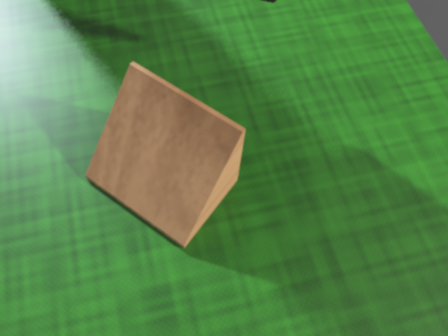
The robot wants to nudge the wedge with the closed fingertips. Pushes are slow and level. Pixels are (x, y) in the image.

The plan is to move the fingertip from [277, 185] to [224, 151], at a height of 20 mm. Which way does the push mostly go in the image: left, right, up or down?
left

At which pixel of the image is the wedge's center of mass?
[168, 153]

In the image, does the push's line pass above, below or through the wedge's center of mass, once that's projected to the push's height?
Above it

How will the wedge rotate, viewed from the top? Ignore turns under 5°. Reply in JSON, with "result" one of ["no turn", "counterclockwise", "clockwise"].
{"result": "counterclockwise"}
